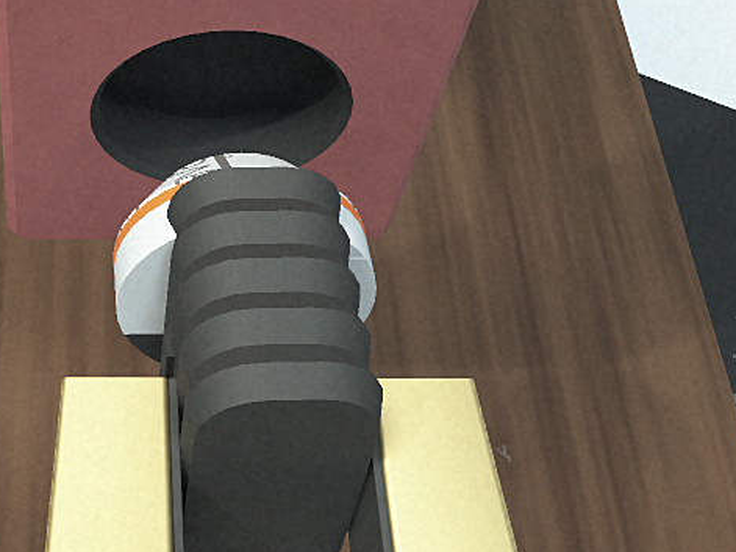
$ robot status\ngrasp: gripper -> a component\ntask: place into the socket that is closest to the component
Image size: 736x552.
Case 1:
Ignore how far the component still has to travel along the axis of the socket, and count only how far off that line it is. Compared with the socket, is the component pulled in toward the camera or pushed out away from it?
Pushed out
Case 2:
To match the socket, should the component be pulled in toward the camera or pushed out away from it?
Pulled in
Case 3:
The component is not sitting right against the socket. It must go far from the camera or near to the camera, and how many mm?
Near to the camera, by 5 mm.
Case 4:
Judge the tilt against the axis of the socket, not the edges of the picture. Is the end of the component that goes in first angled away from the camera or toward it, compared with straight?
away
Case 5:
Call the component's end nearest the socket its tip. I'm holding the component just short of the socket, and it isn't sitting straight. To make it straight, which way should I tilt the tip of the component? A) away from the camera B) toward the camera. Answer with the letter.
B
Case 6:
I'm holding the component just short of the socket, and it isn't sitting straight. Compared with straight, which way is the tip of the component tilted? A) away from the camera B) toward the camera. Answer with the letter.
A
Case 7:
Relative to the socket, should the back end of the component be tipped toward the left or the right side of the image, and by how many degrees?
Toward the left side, 2 degrees
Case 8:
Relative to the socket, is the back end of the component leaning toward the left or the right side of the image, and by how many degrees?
Toward the right side, 2 degrees
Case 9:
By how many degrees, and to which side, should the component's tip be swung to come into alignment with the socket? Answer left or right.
2 degrees, right
